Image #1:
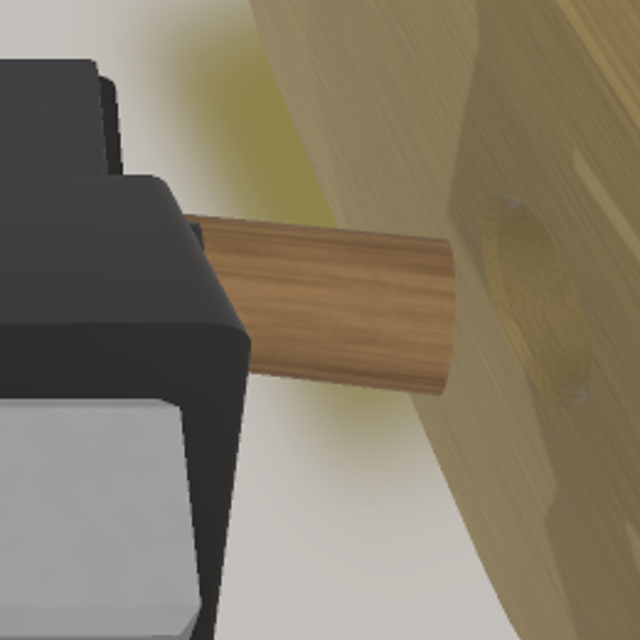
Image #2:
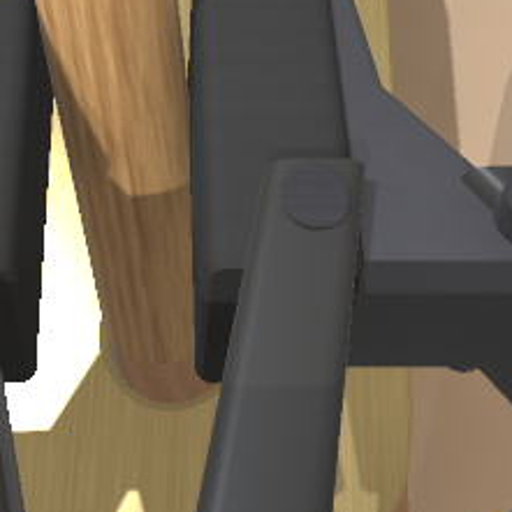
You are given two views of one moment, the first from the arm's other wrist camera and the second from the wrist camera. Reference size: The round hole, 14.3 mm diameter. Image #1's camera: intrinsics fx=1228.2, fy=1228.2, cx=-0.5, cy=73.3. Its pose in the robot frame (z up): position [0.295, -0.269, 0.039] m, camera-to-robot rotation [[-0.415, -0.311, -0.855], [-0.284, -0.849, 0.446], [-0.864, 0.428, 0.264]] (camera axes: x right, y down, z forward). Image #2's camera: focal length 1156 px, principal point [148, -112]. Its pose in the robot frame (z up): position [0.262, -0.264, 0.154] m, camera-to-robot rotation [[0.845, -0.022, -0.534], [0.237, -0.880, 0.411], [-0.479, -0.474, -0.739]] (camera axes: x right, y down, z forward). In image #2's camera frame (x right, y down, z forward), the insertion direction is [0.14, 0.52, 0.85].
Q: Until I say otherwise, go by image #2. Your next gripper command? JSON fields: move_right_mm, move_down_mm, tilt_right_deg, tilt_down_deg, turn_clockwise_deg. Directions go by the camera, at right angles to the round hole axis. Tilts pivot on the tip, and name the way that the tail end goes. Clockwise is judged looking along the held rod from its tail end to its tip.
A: {"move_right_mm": 0.6, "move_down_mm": 0.6, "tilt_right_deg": -2, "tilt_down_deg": 22, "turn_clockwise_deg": 0}
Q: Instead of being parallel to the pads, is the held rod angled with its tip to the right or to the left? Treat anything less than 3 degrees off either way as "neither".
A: right
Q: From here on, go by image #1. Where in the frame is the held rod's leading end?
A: [441, 316]
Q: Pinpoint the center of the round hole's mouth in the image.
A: [531, 299]
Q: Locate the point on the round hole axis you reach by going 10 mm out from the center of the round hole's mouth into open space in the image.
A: [401, 331]
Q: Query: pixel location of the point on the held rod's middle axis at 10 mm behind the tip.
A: [305, 302]
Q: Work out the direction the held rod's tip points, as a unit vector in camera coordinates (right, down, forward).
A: [0.98, 0.07, -0.20]
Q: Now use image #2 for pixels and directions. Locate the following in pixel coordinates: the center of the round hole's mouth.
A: [170, 331]
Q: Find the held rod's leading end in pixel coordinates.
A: [157, 313]
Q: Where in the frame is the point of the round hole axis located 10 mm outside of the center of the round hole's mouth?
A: [158, 312]
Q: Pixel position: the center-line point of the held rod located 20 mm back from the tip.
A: [138, 192]
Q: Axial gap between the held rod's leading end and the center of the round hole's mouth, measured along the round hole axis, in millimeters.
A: 6.6 mm
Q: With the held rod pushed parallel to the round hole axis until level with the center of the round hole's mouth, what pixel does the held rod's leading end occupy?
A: [165, 325]
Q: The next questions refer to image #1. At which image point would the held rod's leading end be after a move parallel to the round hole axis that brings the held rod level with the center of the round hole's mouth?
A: [526, 296]
